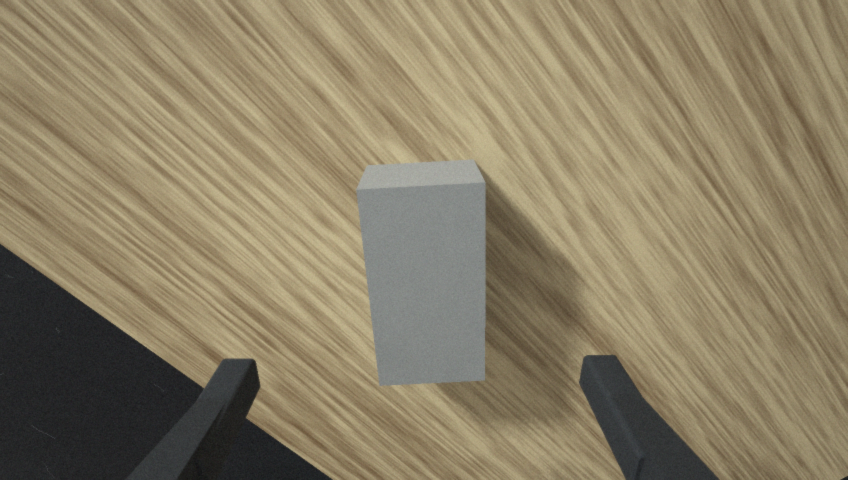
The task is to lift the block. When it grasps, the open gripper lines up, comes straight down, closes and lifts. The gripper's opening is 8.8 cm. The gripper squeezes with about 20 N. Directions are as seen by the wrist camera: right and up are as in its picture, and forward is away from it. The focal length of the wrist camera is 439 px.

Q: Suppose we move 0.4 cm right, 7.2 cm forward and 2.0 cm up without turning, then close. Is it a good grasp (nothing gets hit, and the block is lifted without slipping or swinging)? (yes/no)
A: yes

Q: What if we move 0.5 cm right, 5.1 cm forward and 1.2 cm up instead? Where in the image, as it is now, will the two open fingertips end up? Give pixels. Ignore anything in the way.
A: (320, 301) and (547, 299)

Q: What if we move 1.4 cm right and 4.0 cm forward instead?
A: (339, 339) and (580, 337)

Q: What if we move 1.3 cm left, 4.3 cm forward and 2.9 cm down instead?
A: (267, 415) and (504, 413)
